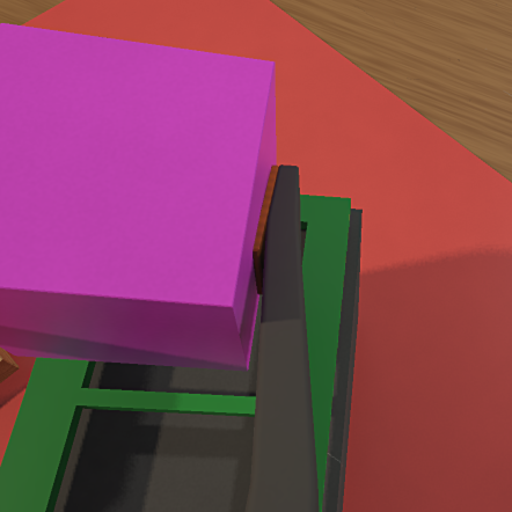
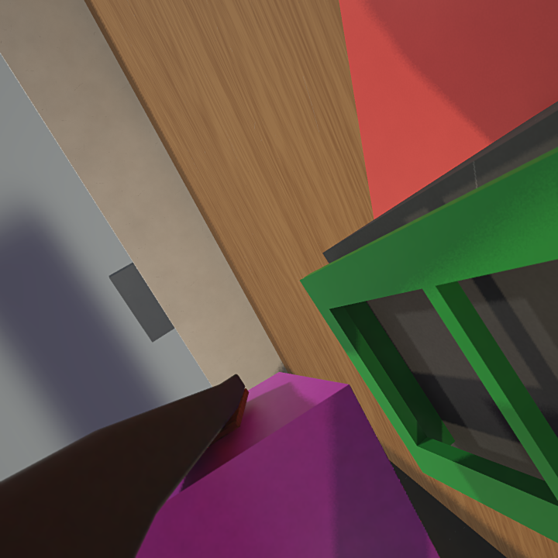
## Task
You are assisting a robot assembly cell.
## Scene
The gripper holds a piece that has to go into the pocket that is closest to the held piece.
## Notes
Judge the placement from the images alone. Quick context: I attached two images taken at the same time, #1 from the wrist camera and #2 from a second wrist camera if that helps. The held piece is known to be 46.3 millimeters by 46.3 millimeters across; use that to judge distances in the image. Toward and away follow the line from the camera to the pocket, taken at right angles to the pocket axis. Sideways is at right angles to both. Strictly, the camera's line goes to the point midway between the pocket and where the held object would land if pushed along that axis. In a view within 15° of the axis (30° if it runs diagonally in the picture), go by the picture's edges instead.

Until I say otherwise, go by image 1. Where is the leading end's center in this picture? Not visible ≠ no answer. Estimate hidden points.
[159, 260]
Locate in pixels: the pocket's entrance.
[203, 298]
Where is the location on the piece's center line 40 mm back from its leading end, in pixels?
[119, 177]
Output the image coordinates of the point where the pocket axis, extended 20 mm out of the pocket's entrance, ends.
[186, 269]
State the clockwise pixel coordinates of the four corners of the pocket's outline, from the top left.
[132, 209], [307, 221], [284, 398], [81, 387]
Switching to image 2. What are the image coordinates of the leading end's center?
[354, 468]
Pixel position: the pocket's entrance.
[419, 385]
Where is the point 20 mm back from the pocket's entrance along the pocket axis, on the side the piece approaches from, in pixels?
[356, 438]
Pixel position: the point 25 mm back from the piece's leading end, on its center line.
[258, 538]
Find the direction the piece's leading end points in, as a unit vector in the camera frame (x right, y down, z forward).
[0.85, -0.43, 0.31]
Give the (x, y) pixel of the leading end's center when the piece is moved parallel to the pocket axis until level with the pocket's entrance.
[430, 403]
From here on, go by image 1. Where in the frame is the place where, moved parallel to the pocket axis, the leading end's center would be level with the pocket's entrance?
[183, 296]
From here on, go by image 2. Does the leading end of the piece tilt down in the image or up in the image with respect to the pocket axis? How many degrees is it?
Down, 4°
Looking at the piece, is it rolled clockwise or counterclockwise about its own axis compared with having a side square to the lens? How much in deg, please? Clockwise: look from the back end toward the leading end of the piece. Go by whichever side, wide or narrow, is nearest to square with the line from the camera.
Clockwise, 25°
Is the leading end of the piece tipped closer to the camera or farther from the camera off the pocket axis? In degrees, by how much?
Farther, 4°
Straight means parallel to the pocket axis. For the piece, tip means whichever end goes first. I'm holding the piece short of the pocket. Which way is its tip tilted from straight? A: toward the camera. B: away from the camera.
B
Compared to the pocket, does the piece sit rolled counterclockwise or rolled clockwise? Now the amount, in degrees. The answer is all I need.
0°
